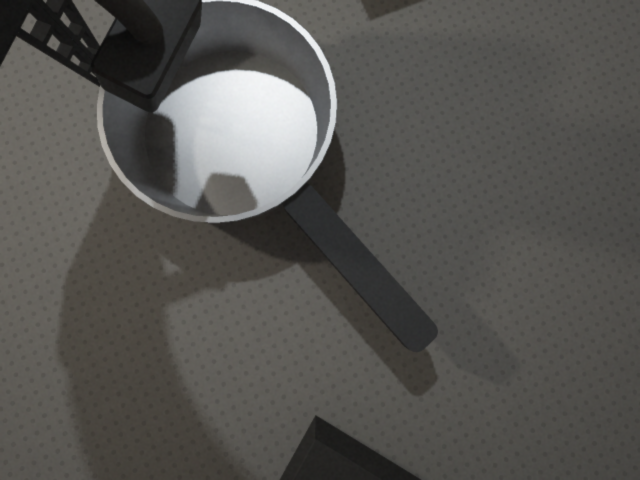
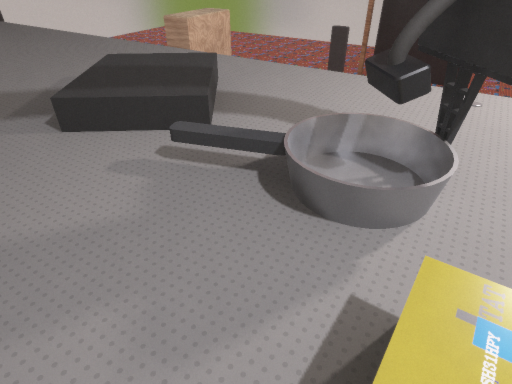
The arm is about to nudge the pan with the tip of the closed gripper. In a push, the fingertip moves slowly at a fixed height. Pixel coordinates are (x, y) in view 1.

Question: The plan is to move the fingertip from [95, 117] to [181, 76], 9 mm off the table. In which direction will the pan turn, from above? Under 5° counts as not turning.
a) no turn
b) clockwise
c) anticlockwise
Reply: b
